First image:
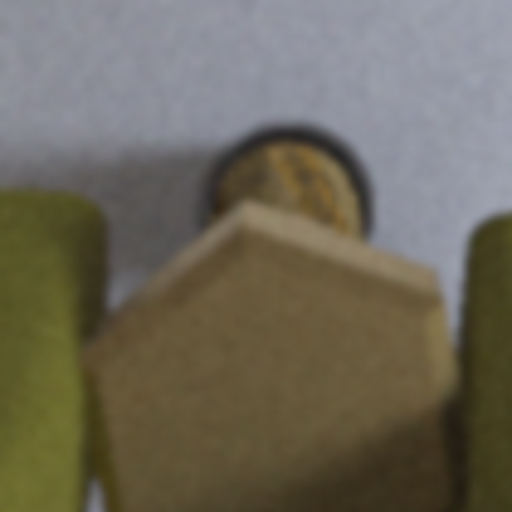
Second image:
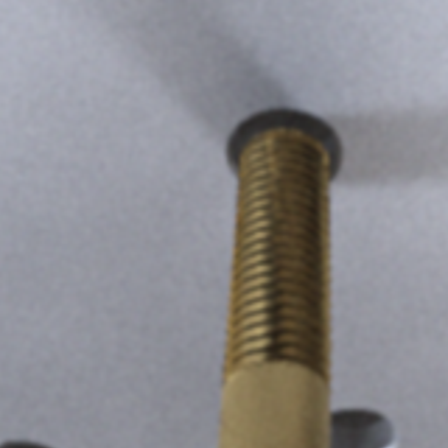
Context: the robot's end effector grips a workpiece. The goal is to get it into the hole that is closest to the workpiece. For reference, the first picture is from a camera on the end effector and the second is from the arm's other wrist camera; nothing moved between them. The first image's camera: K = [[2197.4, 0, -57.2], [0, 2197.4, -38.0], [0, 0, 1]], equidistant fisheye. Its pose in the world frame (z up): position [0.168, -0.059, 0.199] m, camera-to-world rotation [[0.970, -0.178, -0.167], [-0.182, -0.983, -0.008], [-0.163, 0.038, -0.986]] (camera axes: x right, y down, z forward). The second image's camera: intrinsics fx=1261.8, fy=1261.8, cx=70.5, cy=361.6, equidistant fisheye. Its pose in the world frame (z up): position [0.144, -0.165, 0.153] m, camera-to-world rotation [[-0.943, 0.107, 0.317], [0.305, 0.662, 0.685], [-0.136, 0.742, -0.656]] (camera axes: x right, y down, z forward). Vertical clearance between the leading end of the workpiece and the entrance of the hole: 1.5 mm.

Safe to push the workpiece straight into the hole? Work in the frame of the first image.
Yes. It's lined up and straight, so guide it straight in.
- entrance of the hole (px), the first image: [285, 208]
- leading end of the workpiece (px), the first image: [285, 212]
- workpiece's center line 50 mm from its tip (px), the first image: [279, 368]
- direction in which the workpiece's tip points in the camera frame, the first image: [0.16, -0.04, 0.99]
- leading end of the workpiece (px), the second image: [284, 163]
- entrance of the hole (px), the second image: [284, 154]
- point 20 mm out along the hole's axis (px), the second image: [281, 283]
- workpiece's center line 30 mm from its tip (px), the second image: [276, 373]
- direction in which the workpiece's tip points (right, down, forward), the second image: [0.14, -0.74, 0.65]
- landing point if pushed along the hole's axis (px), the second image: [284, 154]
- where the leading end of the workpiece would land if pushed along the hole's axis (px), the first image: [285, 208]
